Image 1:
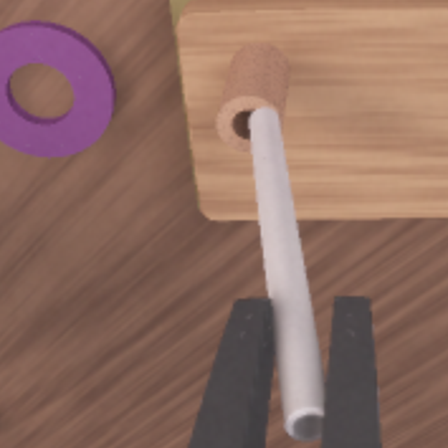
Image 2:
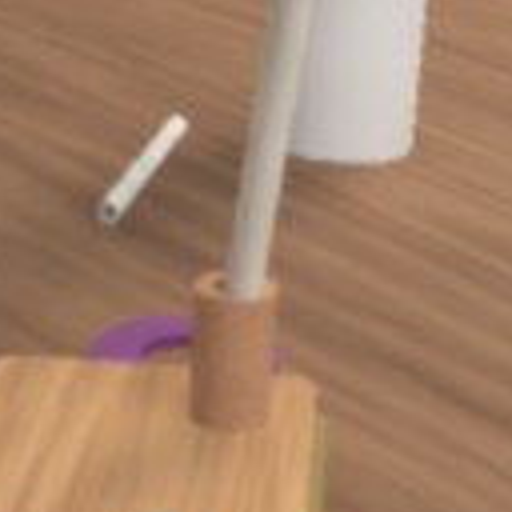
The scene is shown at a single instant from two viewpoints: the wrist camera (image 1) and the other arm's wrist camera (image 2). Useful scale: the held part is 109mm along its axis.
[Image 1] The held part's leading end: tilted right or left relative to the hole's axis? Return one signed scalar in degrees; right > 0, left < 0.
-7

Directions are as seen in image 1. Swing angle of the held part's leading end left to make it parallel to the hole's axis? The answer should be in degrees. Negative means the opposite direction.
-7

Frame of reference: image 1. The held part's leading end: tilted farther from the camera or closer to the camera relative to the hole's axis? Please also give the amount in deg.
Farther, 7°

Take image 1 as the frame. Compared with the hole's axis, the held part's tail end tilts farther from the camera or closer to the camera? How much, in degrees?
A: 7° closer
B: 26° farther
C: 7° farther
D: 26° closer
A

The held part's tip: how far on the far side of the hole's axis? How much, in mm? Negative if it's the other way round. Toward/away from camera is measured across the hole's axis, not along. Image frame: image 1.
-2.4

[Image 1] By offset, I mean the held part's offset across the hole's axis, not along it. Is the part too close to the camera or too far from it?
Too close

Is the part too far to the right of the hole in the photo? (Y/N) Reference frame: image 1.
Y

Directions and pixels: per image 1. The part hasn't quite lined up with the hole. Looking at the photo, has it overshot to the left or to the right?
It has overshot to the right.
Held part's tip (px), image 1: [264, 121]
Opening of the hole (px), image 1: [249, 125]
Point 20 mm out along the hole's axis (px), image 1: [241, 169]
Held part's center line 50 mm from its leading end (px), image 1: [278, 225]
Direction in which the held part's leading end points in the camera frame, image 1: [-0.20, -0.63, 0.75]
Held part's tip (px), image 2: [242, 290]
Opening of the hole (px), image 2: [235, 286]
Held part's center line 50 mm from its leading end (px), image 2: [280, 68]
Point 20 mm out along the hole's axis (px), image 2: [241, 195]
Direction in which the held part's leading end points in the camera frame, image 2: [-0.15, 0.74, 0.66]
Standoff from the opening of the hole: 0.8 mm
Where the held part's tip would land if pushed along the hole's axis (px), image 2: [242, 293]
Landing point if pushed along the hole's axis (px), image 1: [264, 119]

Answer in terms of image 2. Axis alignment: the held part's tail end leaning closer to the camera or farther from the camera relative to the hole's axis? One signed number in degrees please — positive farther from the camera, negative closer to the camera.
-9

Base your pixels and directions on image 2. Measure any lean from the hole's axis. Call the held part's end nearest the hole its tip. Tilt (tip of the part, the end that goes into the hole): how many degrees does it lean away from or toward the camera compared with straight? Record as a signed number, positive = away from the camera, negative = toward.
9°
